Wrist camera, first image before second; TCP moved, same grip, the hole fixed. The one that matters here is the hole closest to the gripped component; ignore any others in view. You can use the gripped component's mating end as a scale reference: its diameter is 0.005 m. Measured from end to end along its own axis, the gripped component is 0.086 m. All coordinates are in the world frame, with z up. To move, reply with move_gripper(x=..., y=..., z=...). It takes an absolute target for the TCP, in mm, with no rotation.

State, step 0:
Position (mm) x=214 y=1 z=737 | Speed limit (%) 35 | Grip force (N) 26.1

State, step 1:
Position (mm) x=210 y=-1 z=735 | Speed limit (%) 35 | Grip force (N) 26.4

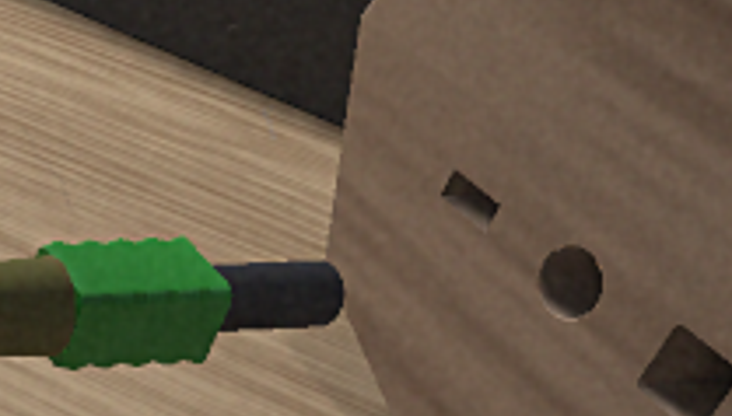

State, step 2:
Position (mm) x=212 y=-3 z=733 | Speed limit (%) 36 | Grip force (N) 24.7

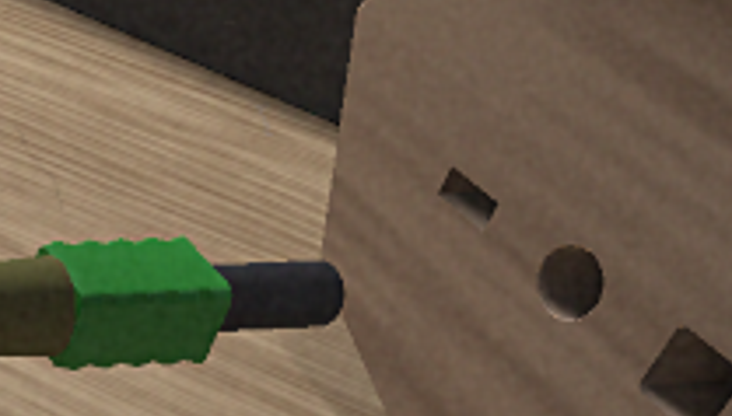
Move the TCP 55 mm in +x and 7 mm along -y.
move_gripper(x=267, y=-10, z=733)
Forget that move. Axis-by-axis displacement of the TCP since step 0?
x=-2 y=-4 z=-4
